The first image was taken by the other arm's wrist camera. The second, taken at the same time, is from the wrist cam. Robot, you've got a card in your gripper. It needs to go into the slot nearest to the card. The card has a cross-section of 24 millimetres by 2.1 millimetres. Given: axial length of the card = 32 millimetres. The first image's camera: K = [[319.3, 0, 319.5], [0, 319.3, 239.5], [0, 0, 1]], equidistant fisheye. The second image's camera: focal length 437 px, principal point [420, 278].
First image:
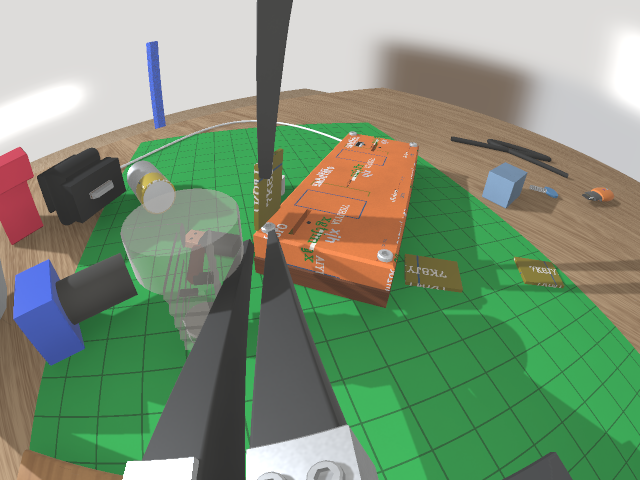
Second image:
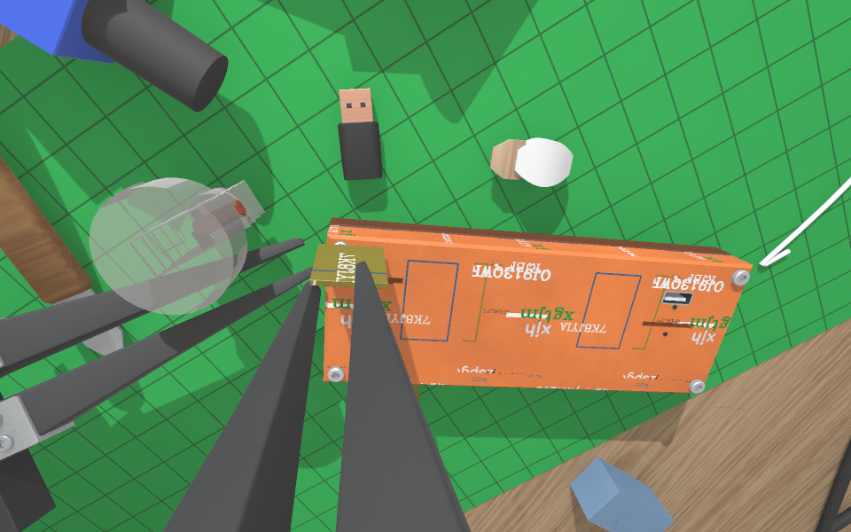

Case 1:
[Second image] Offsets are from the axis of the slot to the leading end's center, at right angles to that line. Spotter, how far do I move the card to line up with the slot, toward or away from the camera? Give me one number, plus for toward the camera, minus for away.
-13 mm
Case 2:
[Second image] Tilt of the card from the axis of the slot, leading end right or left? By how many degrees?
2° left
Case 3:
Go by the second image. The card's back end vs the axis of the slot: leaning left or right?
right
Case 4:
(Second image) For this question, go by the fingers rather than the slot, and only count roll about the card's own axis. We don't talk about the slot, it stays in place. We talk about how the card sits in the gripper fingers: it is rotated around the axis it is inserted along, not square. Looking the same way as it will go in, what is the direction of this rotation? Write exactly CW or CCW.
CW
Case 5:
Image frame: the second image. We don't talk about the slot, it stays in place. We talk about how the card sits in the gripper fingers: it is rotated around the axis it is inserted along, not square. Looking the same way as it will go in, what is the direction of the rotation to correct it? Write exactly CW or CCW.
CCW
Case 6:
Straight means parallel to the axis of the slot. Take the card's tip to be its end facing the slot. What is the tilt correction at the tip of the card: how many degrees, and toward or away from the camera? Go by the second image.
3° away from the camera
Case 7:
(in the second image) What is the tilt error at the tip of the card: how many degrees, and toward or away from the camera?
3° toward the camera
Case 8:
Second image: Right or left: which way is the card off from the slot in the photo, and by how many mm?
Left, 9 mm
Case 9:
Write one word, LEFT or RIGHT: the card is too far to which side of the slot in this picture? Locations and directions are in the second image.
LEFT
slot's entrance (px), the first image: [300, 221]
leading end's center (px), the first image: [268, 218]
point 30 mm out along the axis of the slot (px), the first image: [301, 164]
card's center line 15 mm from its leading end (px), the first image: [268, 190]
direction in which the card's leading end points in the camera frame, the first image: [-0.10, 0.82, 0.57]
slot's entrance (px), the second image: [372, 279]
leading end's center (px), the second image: [351, 247]
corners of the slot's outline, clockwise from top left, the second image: [340, 274], [403, 278], [402, 284], [340, 280]
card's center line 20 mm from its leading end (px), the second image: [350, 269]
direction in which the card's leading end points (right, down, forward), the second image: [-0.12, -0.42, 0.90]
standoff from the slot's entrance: 3 mm
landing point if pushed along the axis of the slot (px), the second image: [351, 245]
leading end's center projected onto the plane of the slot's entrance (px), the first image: [268, 224]
